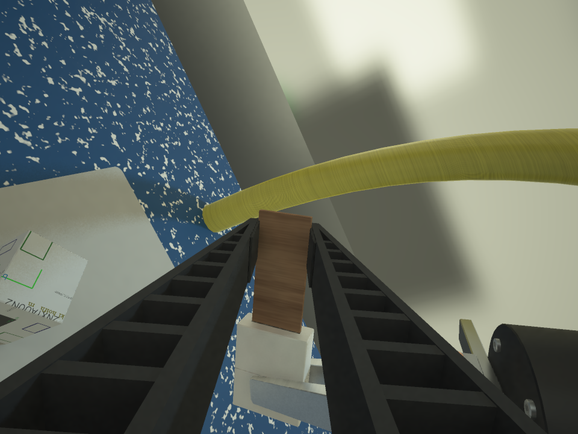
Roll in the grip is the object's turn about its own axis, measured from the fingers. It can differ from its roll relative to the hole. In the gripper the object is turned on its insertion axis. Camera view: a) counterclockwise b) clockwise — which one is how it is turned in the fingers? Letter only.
b
